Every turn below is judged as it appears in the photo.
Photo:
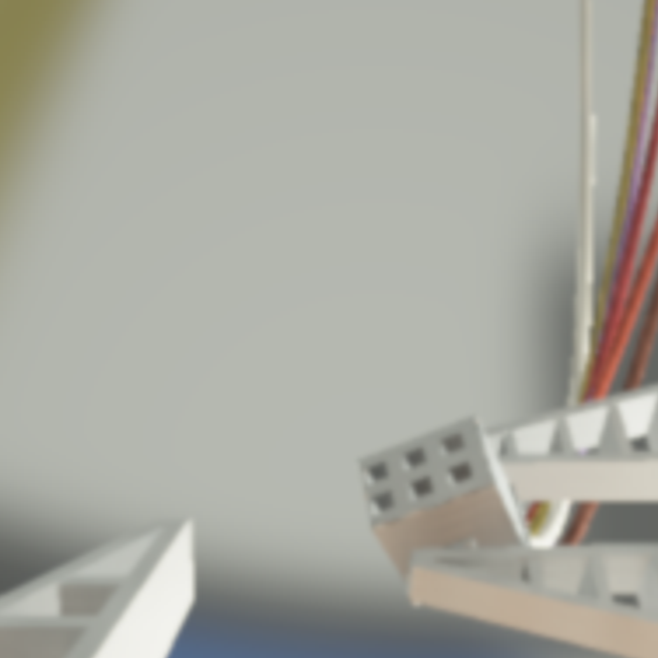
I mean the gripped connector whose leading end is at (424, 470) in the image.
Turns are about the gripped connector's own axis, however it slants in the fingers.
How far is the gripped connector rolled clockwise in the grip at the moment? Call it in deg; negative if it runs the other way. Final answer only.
-5
